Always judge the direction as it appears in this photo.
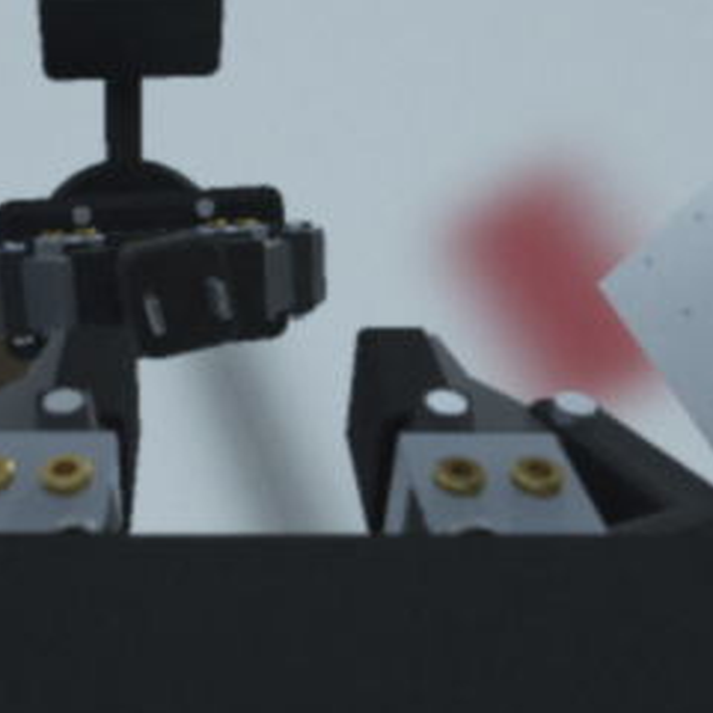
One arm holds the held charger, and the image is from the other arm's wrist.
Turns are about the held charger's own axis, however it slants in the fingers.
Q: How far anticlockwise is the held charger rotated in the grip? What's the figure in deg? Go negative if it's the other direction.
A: 8
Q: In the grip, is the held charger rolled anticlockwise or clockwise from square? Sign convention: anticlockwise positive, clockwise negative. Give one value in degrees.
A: 8
